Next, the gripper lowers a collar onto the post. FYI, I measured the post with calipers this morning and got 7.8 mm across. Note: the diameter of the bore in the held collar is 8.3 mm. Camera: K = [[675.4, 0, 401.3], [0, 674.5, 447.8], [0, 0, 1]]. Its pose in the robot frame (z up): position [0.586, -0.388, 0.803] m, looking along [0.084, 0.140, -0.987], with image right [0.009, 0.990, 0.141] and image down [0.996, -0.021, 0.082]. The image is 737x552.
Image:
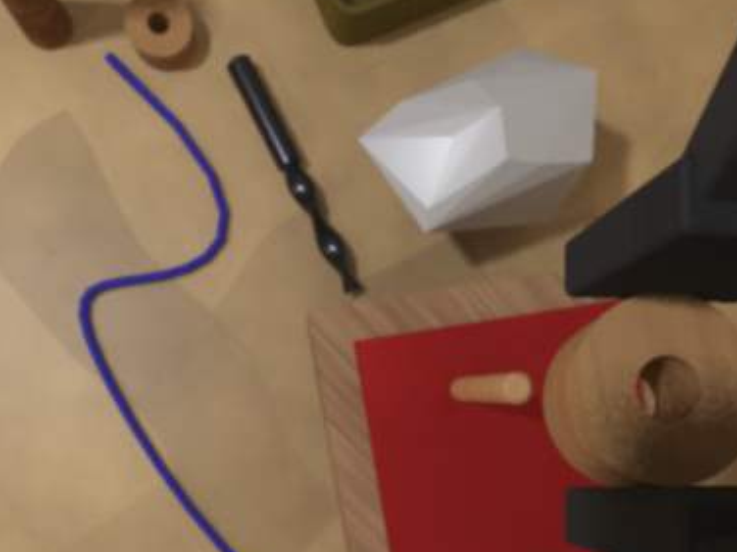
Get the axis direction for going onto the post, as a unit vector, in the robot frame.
[0.00, 0.00, -1.00]
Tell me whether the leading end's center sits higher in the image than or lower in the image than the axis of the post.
lower
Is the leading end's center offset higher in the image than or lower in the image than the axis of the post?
lower
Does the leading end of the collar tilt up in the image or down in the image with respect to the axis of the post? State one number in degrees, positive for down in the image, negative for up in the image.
9
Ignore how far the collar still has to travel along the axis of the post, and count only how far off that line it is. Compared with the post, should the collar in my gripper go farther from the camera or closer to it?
It should go farther from the camera.
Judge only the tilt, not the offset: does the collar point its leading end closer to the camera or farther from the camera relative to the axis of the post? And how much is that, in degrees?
farther, 3°
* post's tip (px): [519, 388]
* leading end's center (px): [626, 402]
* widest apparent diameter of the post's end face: 21 px
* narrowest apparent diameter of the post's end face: 20 px
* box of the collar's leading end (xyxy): [542, 318, 708, 488]
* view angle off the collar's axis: 25°
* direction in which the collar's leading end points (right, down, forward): [-0.09, 0.07, 0.99]
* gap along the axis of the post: 73.4 mm
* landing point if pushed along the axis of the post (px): [487, 398]
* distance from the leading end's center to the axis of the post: 8.4 mm
